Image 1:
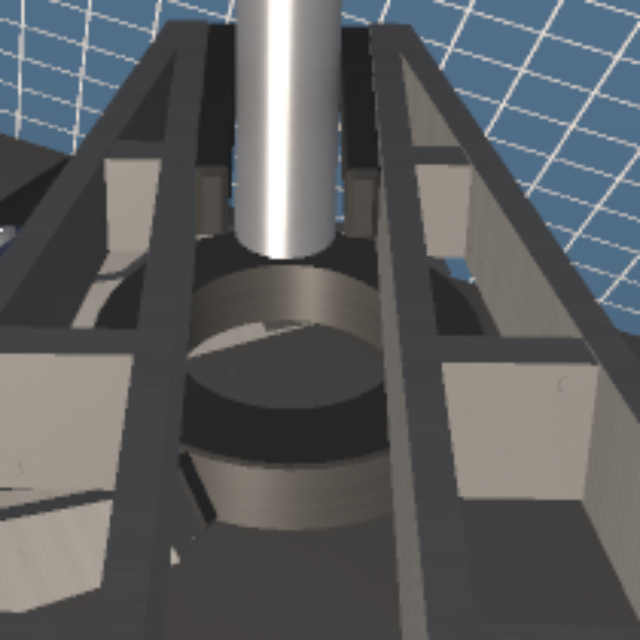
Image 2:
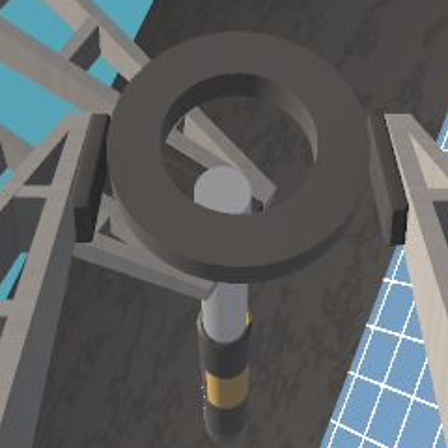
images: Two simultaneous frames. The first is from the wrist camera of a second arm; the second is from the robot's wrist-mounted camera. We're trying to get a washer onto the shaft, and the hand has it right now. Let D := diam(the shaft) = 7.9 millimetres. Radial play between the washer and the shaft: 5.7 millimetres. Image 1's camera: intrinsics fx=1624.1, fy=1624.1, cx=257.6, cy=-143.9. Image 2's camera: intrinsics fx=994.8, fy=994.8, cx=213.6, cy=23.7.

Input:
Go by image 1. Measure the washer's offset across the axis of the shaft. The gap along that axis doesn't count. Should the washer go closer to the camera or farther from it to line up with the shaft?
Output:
Closer
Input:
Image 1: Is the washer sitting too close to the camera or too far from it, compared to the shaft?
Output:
Too far
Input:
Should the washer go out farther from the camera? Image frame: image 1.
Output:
No
